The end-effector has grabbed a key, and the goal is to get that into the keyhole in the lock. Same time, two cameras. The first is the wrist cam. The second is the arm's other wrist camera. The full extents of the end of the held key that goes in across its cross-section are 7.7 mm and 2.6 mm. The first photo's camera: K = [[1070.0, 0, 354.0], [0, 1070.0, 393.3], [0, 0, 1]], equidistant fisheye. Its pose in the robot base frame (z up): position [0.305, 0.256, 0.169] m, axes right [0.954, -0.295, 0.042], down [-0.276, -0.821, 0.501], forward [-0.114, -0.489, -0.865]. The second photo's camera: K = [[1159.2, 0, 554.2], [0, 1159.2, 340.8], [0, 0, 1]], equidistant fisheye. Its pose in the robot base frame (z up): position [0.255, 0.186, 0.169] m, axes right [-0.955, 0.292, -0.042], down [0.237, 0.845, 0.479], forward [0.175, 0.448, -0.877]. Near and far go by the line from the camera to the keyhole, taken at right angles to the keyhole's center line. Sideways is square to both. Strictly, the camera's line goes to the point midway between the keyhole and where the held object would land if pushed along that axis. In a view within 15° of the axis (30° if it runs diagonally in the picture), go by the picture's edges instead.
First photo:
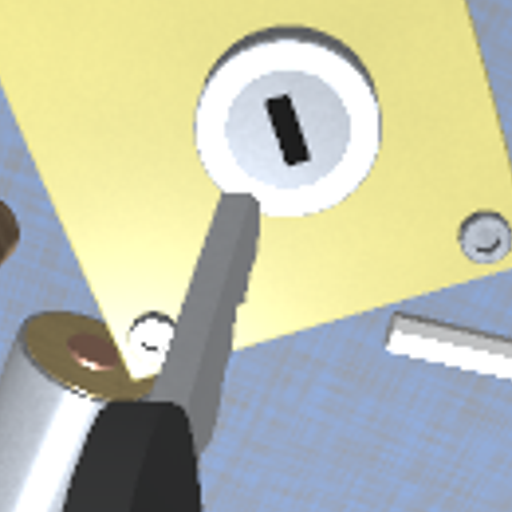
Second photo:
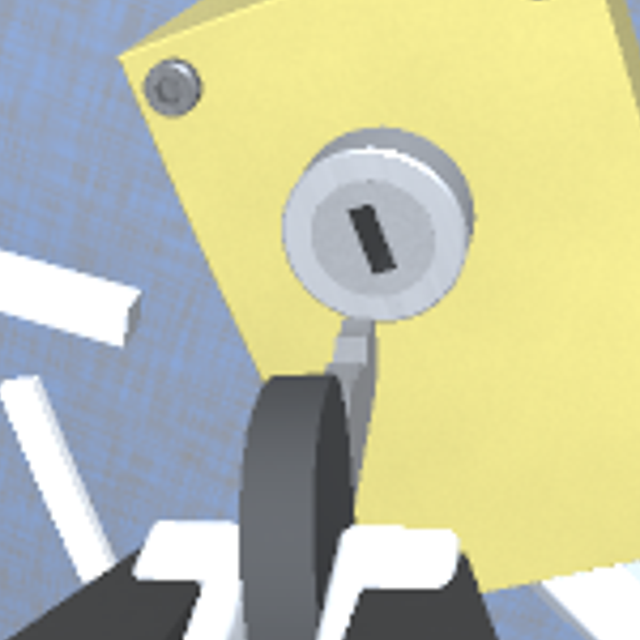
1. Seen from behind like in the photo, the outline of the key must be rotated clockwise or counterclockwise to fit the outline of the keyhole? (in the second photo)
counterclockwise

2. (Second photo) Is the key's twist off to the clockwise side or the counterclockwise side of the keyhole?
clockwise

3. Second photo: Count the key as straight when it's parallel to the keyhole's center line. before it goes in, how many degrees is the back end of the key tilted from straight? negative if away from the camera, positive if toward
+13°

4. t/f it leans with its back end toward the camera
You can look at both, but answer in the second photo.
true

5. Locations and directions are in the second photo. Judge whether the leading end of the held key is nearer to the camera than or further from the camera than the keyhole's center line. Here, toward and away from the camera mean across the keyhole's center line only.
Nearer

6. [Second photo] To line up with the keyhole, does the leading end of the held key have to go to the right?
No

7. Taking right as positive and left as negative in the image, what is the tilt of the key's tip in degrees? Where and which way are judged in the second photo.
-2°

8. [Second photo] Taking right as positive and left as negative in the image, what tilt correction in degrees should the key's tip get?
2°

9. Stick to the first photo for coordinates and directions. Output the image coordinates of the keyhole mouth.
(287,130)

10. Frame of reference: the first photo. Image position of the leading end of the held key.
(245,212)

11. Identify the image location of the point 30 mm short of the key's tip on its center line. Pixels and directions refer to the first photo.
(174,447)

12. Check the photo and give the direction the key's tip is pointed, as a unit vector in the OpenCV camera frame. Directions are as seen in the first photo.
[0.08, -0.65, 0.75]

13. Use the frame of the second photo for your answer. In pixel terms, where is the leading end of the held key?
(361,336)

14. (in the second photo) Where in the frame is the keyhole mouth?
(372,239)

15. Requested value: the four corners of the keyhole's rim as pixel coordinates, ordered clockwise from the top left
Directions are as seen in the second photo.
(347,210), (371,203), (397,268), (373,275)

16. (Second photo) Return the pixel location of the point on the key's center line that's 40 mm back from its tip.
(309,548)

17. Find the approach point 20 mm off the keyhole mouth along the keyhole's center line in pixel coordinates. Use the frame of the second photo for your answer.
(333,326)

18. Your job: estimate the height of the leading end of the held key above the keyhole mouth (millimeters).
23 mm

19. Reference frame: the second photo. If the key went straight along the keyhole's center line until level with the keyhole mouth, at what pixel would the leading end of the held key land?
(403,232)

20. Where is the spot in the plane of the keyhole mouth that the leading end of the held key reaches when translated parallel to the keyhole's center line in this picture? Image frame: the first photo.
(256,138)
